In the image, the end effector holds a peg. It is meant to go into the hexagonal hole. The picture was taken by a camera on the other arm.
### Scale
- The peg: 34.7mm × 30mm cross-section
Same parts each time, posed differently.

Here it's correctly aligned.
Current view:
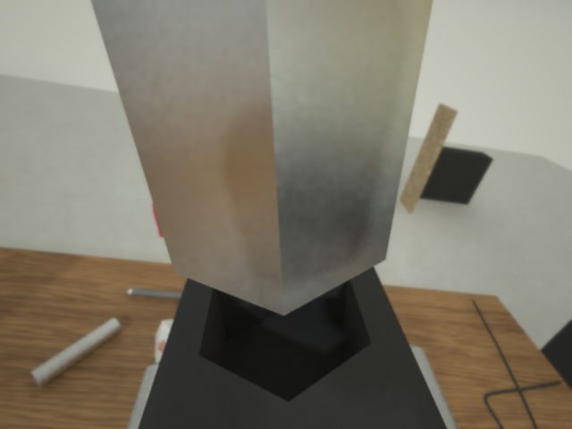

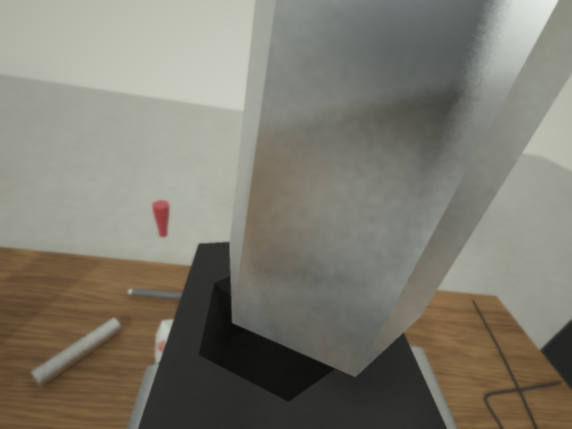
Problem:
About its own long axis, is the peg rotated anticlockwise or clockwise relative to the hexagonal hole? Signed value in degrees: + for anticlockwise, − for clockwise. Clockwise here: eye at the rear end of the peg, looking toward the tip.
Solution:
7
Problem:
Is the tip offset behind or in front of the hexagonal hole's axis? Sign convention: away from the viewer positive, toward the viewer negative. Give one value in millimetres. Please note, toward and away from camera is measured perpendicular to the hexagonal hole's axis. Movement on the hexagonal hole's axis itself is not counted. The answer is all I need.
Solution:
-2.5
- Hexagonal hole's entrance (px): (283, 309)
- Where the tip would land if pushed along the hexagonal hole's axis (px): (317, 319)
